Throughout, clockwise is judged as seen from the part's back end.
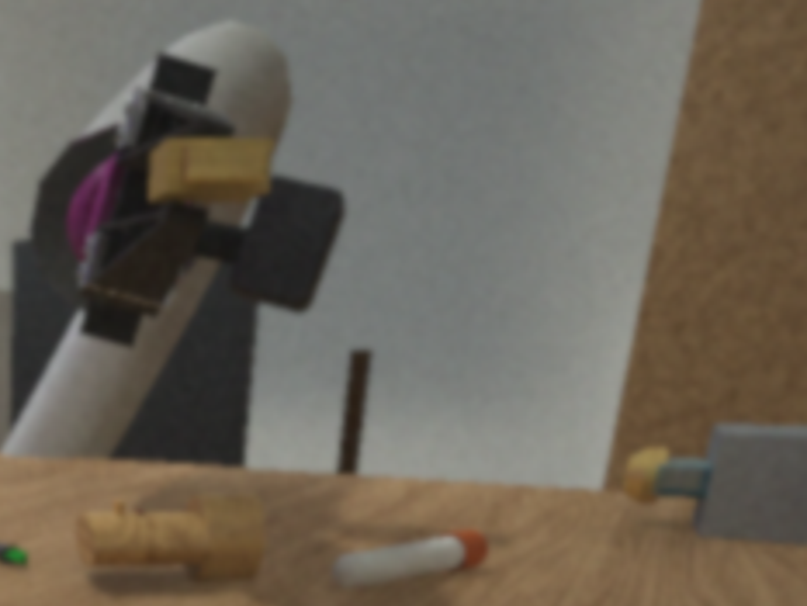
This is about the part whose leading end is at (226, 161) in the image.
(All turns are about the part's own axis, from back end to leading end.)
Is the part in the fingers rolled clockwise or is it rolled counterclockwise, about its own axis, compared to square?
Clockwise
